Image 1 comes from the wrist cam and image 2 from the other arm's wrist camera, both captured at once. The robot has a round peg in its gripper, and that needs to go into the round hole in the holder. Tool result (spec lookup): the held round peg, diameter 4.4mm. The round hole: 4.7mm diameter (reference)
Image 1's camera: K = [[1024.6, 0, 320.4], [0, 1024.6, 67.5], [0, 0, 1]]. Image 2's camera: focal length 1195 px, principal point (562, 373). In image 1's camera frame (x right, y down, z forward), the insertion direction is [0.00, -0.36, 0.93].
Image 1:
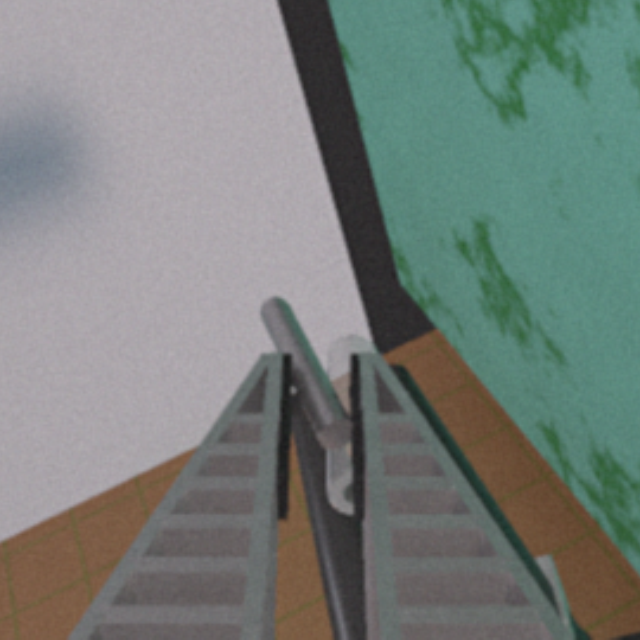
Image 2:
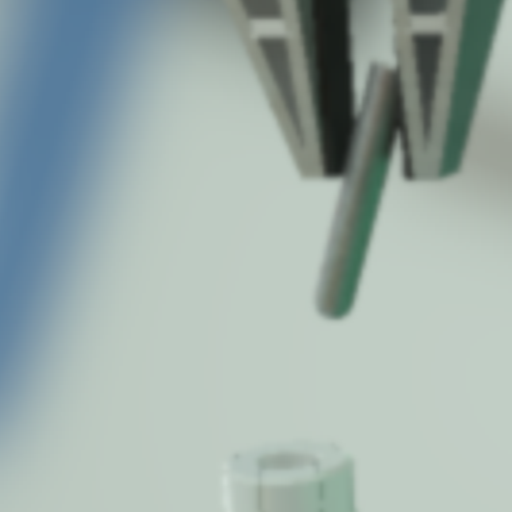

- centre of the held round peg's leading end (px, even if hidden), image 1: (271, 304)
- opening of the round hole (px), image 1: (358, 493)
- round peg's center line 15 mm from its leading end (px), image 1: (304, 368)
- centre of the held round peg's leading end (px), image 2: (328, 318)
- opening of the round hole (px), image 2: (287, 459)
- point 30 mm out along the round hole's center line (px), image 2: (256, 57)
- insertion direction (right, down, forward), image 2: [0.02, 0.97, 0.25]
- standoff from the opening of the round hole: 3.1 mm
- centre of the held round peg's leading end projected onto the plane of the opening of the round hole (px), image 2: (330, 346)
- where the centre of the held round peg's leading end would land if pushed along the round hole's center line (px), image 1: (272, 291)
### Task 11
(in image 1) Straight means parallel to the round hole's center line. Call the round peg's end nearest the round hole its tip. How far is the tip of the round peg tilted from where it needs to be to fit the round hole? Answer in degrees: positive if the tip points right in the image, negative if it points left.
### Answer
-19°
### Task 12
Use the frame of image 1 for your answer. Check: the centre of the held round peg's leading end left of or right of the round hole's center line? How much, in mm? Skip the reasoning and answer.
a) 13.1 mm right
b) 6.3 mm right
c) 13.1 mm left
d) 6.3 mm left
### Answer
c
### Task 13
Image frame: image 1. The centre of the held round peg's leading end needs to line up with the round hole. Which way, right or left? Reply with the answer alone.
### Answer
right
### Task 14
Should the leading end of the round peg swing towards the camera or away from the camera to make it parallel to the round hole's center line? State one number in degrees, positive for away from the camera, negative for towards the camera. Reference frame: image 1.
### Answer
1
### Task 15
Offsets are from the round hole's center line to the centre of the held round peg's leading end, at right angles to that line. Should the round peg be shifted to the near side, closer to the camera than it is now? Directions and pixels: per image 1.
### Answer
No
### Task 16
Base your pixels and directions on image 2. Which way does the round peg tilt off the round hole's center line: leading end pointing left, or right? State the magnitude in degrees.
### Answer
17° left
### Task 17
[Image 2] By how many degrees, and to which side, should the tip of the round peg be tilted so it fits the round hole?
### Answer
17° to the right
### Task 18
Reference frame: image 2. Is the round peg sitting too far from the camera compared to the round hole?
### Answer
Yes
